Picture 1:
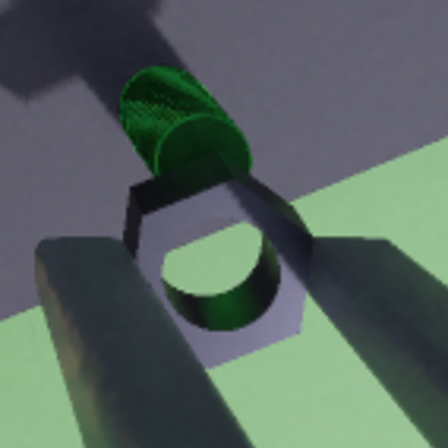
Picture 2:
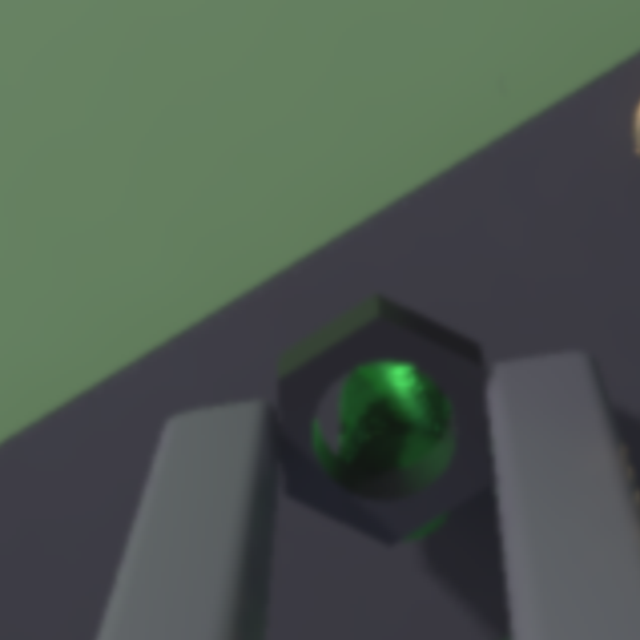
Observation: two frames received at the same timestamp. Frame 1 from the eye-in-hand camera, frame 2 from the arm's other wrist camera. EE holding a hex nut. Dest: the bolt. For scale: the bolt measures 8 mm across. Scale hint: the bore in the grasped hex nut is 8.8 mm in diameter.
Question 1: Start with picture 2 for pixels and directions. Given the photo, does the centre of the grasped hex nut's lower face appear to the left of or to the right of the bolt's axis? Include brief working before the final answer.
Leading end at [382, 404], bolt at [397, 488]
Gap along the axis ≈ 0.6 mm
Pushed straight on, it lands at [382, 401]
Its miss has a component of 13.0 px to the left
Scale that way ≈ 15.5 px/mm
Offset = 13.0 / 15.5 = 0.8 mm
Final answer: left
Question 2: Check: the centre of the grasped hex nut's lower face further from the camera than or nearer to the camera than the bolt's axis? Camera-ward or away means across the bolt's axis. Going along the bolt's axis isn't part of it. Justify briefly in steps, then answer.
Picture 2: leading end at [382, 404], bolt at [397, 488]
Picture 1: leading end at [204, 240], bolt at [203, 162]
Let g be the gap along the axis, d the offset away from picture 2's camera, and s the offset to the right in picture 2
s ≈ -0.8 mm
In picture 2 it looks -5.4 mm out along the axis: 0.35 g + 0.94 d + 0.01 s = -5.4
In picture 1 it looks 4.7 mm out along the axis: 0.33 g - 0.66 d - 0.67 s = 4.7
Solving: g = 0.7 mm, d = -6.0 mm
Final answer: nearer
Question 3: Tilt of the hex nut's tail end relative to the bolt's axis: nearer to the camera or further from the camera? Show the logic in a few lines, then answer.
Leading end at [382, 404]
10 mm back along its center line: [385, 446]
If it were straight, that would be at [383, 456]
The difference has a component of 10.1 px nearer to the camera
At about 15.6 px/mm, that's 10.1 / 15.6 = 0.6 mm
Its tail end leans asin(0.6 / 10) = 3° that way, so its leading end points further from the camera
Final answer: nearer
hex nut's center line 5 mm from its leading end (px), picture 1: [216, 265]
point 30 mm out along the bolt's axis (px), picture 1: [302, 292]
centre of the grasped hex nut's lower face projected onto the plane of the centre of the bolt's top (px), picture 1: [203, 238]
